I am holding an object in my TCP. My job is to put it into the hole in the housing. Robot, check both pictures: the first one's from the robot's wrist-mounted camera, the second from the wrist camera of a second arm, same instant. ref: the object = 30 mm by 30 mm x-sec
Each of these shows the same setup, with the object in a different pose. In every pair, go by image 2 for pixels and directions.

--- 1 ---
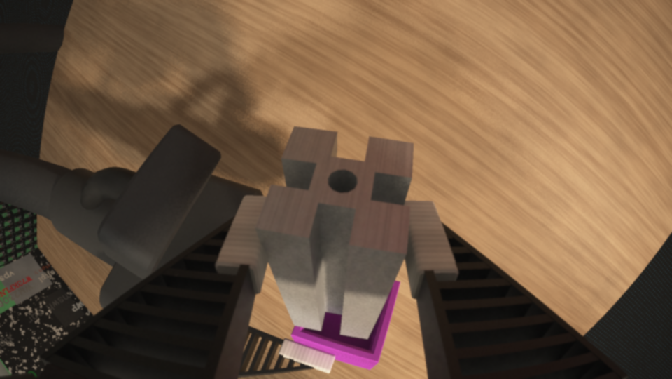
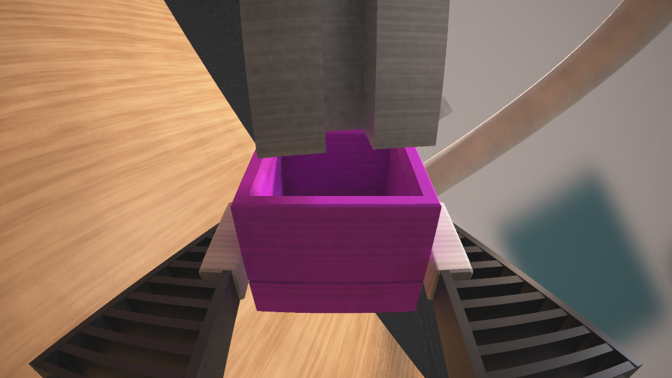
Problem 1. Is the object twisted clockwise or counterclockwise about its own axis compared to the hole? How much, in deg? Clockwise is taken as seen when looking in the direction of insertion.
counterclockwise, 7°

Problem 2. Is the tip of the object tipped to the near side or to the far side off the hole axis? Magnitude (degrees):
far side, 1°

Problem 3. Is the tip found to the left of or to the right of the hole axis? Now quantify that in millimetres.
0 mm

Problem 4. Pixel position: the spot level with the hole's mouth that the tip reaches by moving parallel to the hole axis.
(337, 165)

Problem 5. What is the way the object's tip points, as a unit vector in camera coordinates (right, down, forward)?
[0.02, 0.83, 0.56]

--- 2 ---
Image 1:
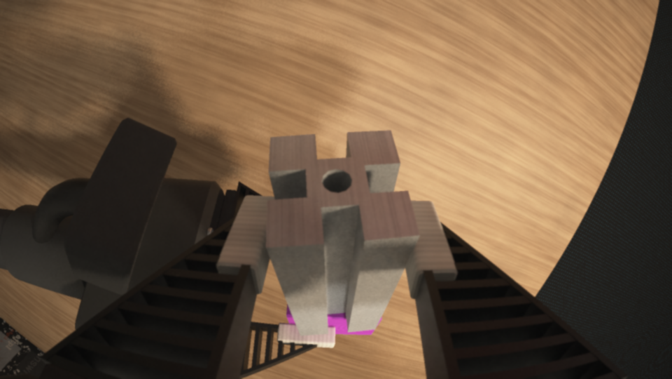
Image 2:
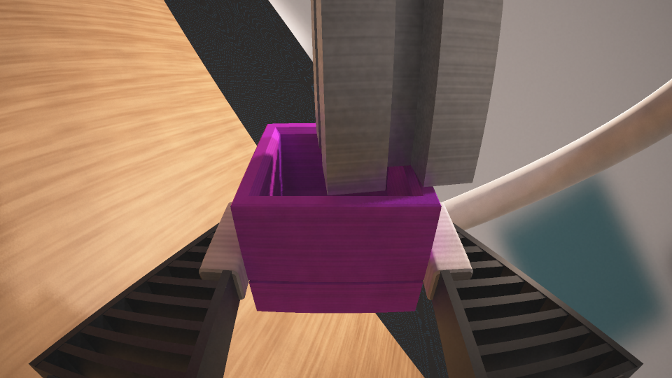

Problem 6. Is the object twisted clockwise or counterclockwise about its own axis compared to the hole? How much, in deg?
counterclockwise, 7°

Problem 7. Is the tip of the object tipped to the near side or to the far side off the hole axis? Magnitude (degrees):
far side, 2°

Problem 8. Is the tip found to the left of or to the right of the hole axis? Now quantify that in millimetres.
right, 11 mm

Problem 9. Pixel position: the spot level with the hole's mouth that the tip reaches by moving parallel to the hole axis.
(385, 155)

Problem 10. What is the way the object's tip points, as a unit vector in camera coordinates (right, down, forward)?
[0.02, 0.82, 0.58]

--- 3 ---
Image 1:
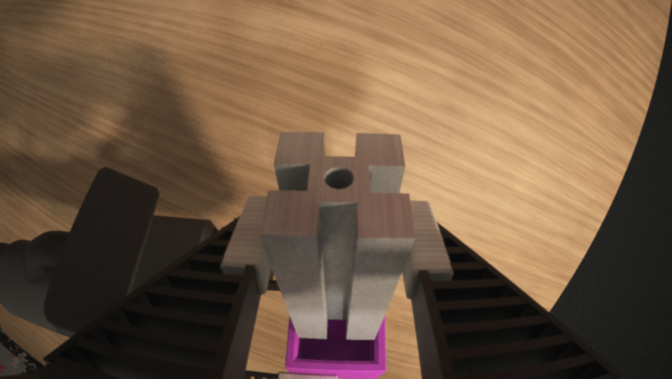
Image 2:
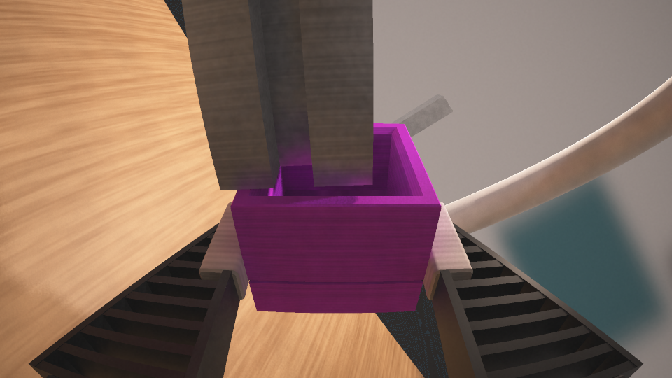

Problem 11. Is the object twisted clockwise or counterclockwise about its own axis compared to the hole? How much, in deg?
0°

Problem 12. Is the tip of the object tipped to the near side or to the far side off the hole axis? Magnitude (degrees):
0°

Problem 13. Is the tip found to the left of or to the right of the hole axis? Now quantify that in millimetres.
left, 8 mm

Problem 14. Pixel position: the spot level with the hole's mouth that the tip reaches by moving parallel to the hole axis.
(301, 154)

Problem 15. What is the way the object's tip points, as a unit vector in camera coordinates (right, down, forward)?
[0.04, 0.83, 0.56]

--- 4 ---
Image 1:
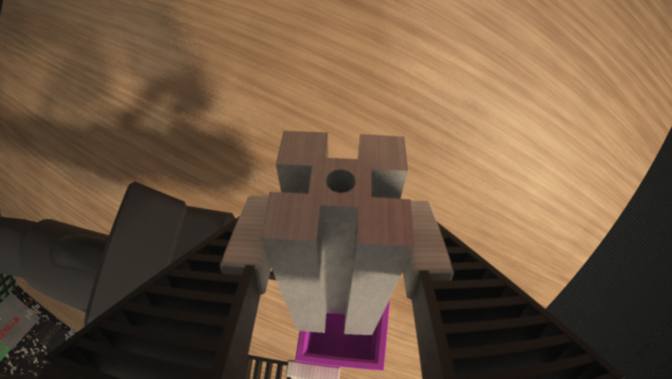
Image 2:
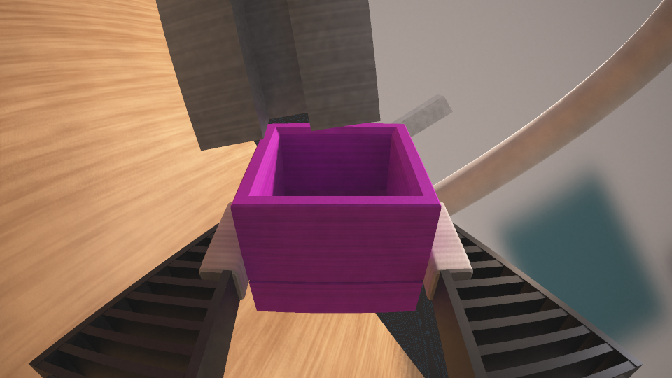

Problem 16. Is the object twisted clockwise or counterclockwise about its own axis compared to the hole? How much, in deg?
counterclockwise, 3°

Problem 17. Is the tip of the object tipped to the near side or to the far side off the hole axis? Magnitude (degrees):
far side, 1°

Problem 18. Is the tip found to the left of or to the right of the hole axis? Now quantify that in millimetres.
left, 9 mm

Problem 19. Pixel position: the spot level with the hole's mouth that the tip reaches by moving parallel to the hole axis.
(296, 165)

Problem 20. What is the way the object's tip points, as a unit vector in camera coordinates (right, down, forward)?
[0.14, 0.81, 0.57]

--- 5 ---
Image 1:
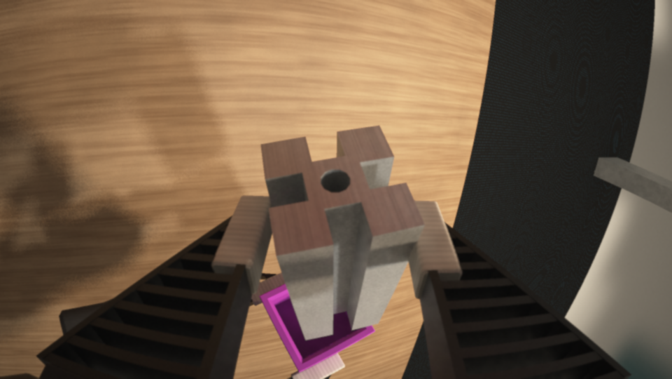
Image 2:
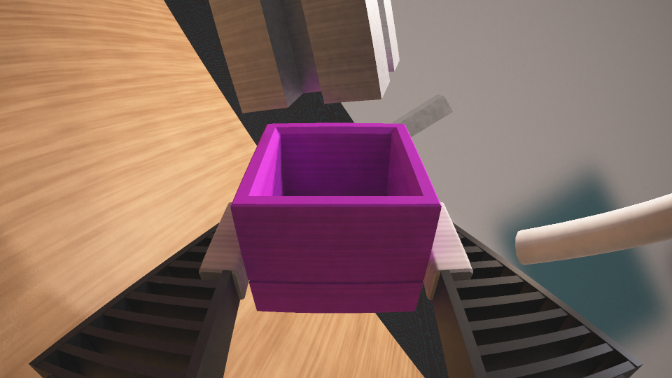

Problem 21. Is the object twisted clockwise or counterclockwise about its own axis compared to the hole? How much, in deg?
clockwise, 16°

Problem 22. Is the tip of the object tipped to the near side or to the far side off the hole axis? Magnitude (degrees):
0°

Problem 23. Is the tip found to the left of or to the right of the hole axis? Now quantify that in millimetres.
left, 2 mm

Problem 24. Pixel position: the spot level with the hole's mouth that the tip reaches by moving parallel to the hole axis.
(329, 139)

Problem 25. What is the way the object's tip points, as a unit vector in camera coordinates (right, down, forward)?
[0.19, 0.82, 0.54]

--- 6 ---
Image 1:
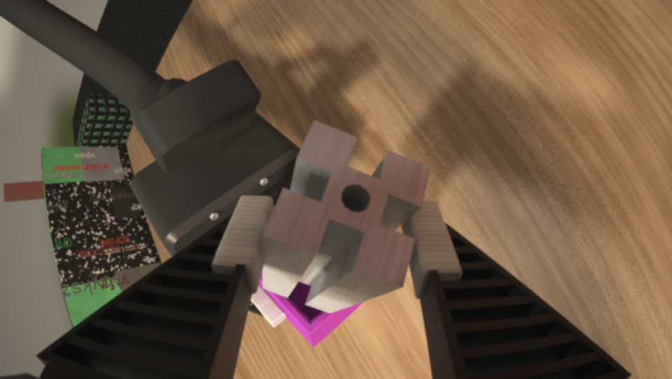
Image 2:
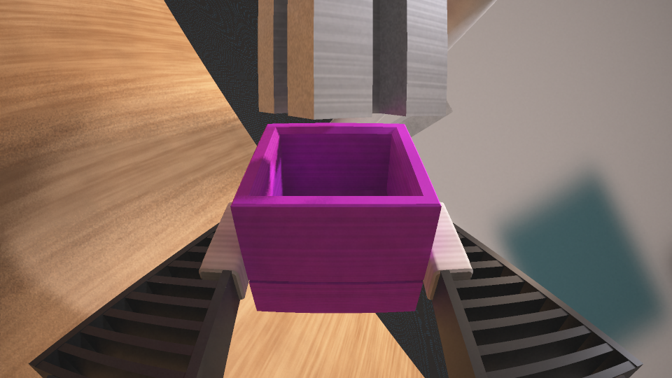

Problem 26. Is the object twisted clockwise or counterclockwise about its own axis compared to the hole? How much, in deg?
counterclockwise, 30°

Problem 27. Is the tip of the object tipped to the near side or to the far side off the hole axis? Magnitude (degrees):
near side, 17°

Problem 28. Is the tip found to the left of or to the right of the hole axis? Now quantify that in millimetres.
right, 2 mm

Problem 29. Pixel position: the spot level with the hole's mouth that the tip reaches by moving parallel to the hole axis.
(345, 154)

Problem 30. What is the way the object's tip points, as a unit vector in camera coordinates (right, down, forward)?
[0.00, 0.96, 0.29]
